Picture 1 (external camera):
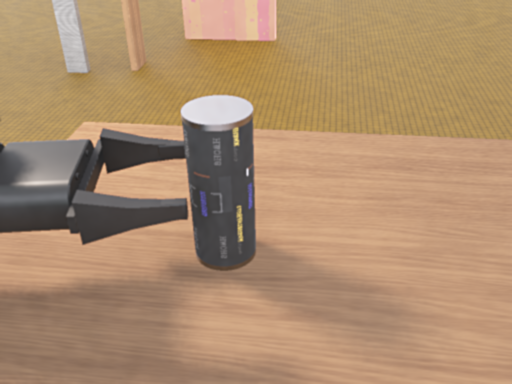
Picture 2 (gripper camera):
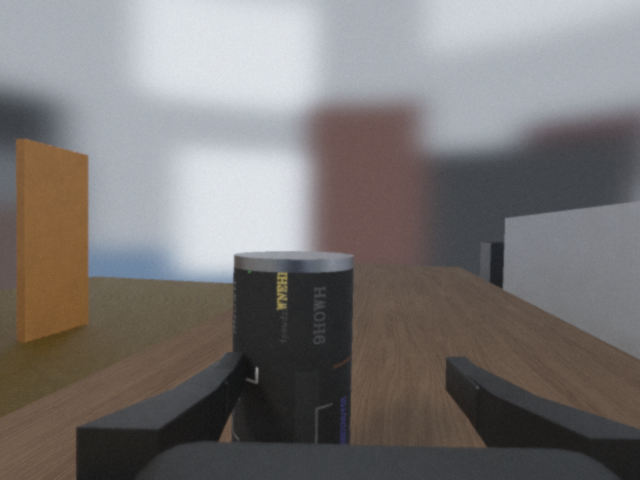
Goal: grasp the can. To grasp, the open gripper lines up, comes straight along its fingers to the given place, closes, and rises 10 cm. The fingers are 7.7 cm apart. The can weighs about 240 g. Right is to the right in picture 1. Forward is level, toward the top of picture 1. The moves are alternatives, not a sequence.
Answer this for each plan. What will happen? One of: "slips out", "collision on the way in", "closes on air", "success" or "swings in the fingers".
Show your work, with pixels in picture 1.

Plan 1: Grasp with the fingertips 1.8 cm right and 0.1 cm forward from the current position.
Open fingertips: (214, 150) and (214, 203)
Their height above the table: 9.1 cm
Way in: a finger hits the can at (195, 145).
Answer: collision on the way in

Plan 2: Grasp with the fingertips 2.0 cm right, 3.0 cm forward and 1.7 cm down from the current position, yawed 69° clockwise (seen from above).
Open fingertips: (174, 186) and (263, 164)
Their height above the table: 7.4 cm
Way in: clear.
The fingers overlap it by 2.1 cm from their tips.
Width at the pads: 5.0 cm
Once gripped, the pads press on it about 15° from head-on.
Weight: about 240 g
Center of mass: (221, 186)
The pads can hold that.
Answer: success

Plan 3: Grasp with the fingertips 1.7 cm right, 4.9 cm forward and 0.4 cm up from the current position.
Open fingertips: (216, 120) and (216, 163)
Their height above the table: 9.5 cm
Way in: a finger hits the can at (190, 171).
Answer: collision on the way in

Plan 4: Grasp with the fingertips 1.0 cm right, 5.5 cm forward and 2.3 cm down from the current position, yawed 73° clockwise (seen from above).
Open fingertips: (166, 174) and (253, 157)
Their height above the table: 6.8 cm
Way in: clear.
Between the pads: nothing. They close 0.6 cm short of it.
Answer: closes on air

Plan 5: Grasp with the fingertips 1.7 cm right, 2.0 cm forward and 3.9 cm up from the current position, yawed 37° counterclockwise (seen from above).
Open fingertips: (182, 102) and (244, 134)
Their height above the table: 12.9 cm
Way in: clear.
The fingers overlap it by 2.1 cm from their tips.
Width at the pads: 5.1 cm
Once gripped, the pads press on it about 10° from head-on.
Weight: about 240 g
Center of mass: (221, 186)
The pads can hold that.
Answer: success
